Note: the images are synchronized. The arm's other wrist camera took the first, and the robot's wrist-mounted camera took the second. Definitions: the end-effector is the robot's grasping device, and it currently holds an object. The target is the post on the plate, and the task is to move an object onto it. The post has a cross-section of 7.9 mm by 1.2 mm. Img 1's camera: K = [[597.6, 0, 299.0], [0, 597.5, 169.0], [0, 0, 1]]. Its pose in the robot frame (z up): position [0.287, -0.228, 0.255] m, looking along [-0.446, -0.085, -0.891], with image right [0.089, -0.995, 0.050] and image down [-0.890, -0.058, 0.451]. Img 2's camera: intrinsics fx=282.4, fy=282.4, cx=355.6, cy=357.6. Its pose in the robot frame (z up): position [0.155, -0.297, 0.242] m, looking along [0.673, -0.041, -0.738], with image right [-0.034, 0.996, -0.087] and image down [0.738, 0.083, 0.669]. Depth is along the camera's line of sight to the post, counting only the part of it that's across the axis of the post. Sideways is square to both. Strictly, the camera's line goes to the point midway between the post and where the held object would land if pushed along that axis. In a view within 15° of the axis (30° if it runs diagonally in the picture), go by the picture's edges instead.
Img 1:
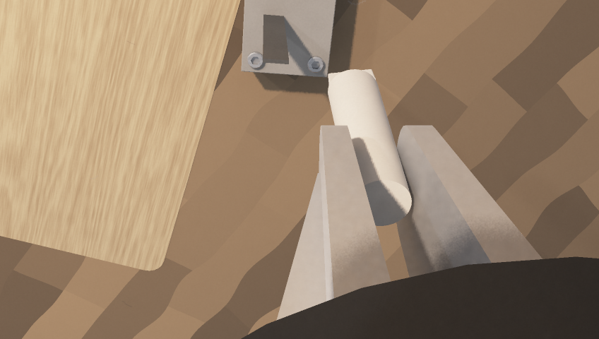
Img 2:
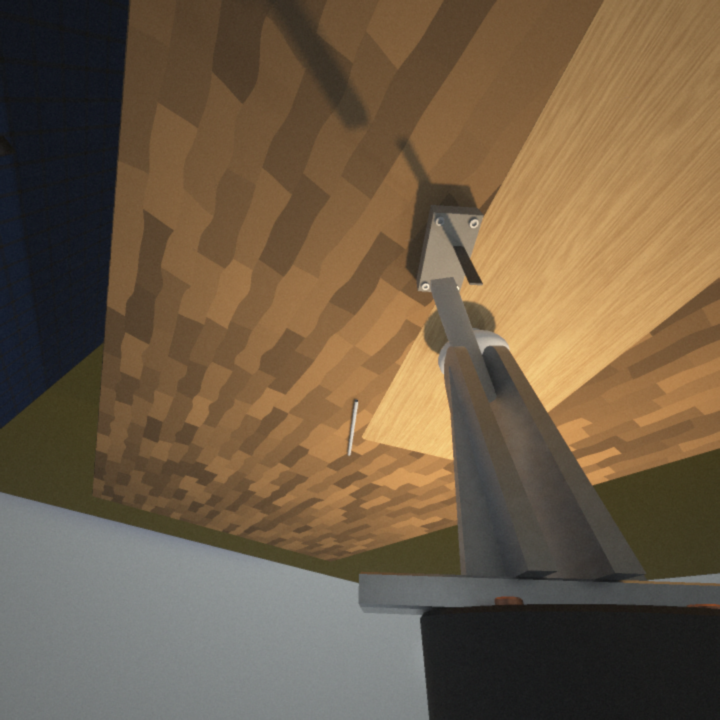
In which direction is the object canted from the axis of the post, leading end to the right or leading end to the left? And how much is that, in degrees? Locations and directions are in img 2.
left, 1°

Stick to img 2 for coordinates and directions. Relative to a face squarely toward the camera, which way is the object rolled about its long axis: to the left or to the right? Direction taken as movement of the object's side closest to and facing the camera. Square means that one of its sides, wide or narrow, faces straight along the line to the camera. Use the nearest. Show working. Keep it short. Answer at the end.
Across its leading end, its midline runs from [430, 284] to [453, 281]
Square to the camera, that would run from [430, 287] to [452, 278]
So it's rolled about 19° to the right
=> right

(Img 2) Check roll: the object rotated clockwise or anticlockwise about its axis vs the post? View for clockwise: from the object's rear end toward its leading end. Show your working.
Across its leading end, its midline runs from [430, 284] to [453, 281]
Matched to the post, that would run from [430, 282] to [452, 283]
So it's rolled about 11° anticlockwise
=> anticlockwise

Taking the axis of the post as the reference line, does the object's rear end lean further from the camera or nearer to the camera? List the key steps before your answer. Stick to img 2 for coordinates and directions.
If it were straight, the object would be seen about 29° from end-on
It's seen about 34° from end-on
Its rear end leans 34 - 29 = 5° further from the camera, so its leading end points nearer to the camera
=> further

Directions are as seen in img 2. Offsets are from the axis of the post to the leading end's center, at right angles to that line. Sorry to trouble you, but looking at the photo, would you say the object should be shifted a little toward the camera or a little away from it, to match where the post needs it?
away

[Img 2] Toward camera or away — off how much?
14.2 mm toward the camera.

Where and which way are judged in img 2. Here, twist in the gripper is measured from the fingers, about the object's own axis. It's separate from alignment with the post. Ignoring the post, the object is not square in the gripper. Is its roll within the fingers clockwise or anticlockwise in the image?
Anticlockwise
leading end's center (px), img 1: [350, 81]
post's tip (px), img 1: [275, 61]
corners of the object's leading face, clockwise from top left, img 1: [327, 73], [371, 68], [373, 89], [329, 94]
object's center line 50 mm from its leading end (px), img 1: [365, 138]
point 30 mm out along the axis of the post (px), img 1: [277, 95]
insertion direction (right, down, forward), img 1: [-0.05, -0.45, 0.89]
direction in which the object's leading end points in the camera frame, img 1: [0.02, -0.38, 0.92]
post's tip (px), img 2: [476, 284]
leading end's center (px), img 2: [441, 282]
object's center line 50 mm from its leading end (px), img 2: [462, 340]
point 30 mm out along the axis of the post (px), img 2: [489, 311]
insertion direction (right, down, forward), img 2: [0.09, -0.67, 0.74]
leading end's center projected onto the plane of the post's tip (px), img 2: [440, 277]
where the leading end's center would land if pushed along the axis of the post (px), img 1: [348, 74]

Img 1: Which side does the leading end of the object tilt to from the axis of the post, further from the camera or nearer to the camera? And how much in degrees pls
further, 5°

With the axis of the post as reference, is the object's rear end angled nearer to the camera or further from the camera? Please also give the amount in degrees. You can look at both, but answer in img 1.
nearer, 5°
